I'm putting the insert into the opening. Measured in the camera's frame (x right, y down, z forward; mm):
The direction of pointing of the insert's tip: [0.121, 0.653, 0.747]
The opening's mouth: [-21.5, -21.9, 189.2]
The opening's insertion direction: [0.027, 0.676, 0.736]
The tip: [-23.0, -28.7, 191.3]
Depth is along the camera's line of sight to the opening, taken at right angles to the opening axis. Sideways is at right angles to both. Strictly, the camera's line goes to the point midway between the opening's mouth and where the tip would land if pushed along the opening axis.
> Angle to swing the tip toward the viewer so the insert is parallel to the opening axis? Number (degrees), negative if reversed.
0
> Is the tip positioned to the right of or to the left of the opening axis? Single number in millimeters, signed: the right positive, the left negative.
0
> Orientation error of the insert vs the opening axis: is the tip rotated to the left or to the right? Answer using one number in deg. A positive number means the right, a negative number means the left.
+6
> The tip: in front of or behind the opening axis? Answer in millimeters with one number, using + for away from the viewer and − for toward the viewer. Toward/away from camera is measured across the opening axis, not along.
+7
